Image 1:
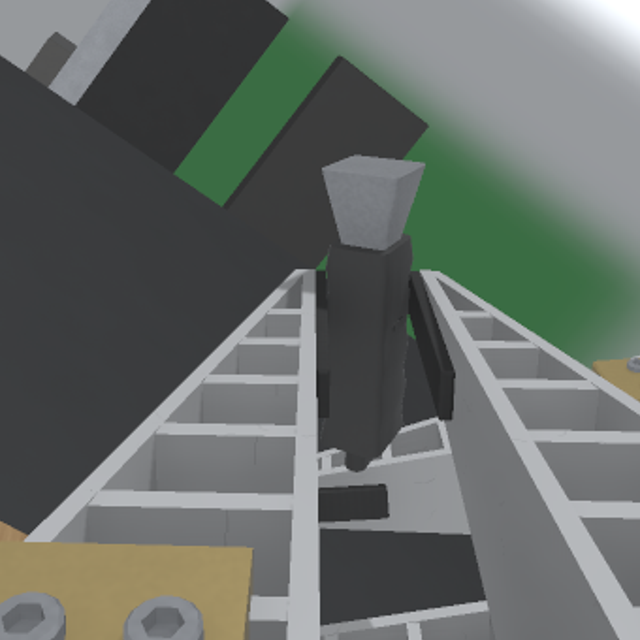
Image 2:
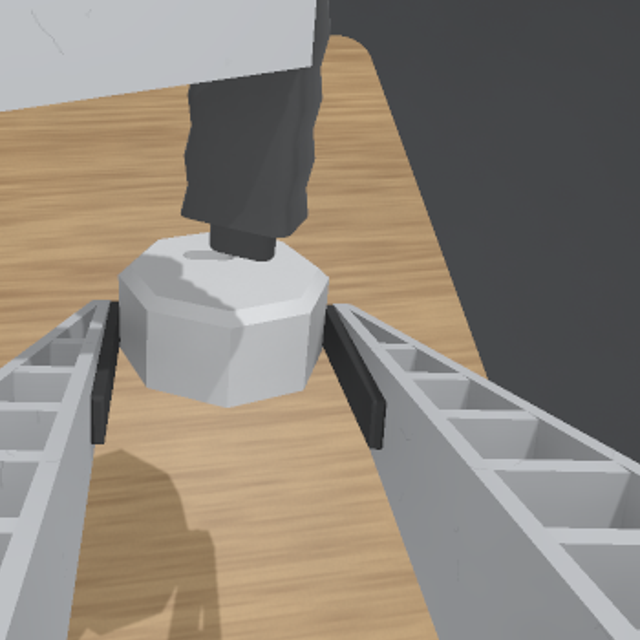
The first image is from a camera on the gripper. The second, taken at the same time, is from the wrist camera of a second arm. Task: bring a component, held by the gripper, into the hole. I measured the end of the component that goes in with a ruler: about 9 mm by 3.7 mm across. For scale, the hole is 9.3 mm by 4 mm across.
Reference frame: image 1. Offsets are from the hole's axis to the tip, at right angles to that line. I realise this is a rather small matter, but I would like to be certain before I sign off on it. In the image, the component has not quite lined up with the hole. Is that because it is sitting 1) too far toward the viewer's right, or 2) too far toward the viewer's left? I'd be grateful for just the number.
1
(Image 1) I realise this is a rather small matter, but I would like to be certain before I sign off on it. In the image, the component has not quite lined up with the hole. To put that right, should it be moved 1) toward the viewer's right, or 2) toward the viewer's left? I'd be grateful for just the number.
2
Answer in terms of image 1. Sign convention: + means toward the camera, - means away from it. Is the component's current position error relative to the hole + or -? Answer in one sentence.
The error is -.
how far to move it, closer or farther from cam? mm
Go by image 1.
closer, 1.1 mm
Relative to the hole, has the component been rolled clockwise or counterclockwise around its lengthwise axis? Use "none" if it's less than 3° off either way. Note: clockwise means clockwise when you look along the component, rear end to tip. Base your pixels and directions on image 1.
clockwise
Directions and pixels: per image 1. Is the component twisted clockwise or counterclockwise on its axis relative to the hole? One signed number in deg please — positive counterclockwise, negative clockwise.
-26
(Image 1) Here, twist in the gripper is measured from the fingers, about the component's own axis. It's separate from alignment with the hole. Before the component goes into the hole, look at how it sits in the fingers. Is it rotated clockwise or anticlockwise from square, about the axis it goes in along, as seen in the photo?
It's rotated clockwise from square.
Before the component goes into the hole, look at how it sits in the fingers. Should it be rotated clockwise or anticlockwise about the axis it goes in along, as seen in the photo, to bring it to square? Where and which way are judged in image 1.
It should be rotated anticlockwise.
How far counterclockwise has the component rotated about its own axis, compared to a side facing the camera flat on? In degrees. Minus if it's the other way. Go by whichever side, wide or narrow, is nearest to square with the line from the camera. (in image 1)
-21
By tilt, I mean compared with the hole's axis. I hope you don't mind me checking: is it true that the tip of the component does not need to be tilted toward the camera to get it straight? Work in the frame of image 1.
Yes
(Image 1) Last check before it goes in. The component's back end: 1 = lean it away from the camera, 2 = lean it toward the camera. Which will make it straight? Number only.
2
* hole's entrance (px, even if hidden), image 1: [183, 531]
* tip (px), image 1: [361, 459]
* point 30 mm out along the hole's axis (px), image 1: [181, 380]
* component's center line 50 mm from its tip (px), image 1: [373, 182]
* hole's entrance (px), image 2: [209, 255]
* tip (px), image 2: [241, 251]
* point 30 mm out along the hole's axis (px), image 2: [215, 86]
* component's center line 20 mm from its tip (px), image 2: [254, 102]
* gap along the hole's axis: 14.5 mm
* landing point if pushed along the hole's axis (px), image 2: [236, 347]
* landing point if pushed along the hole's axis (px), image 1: [357, 529]
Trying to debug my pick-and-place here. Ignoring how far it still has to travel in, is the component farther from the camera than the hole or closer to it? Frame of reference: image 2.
Closer
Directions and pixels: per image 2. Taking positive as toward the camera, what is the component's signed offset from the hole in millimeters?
+31.0 mm
